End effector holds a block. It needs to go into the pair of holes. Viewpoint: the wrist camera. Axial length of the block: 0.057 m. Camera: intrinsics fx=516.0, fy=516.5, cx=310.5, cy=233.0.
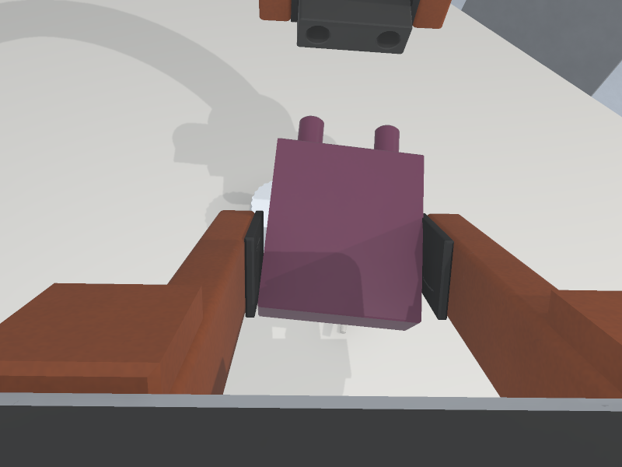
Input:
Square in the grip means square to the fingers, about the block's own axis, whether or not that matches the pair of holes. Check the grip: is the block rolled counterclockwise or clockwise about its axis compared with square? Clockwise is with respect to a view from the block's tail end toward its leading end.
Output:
Clockwise
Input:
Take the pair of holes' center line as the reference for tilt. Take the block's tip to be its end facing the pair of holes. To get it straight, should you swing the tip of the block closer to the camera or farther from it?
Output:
farther
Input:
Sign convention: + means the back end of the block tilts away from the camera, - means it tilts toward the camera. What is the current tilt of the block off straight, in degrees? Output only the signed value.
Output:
+2
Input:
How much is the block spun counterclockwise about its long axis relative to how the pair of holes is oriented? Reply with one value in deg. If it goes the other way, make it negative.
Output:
1
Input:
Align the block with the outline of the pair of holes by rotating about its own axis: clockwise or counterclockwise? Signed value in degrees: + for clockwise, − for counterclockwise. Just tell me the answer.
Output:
1
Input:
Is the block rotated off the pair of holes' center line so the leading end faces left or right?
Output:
Right
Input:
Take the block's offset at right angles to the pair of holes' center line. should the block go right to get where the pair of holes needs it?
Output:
yes
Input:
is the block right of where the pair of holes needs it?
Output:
no
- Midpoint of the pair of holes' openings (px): (353, 37)
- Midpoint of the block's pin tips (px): (349, 125)
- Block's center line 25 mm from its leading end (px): (344, 205)
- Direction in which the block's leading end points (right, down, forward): [0.09, -0.94, 0.32]
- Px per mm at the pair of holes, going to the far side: 2.3
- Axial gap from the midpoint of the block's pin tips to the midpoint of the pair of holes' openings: 30.8 mm
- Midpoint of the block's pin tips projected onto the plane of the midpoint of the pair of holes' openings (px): (347, 41)
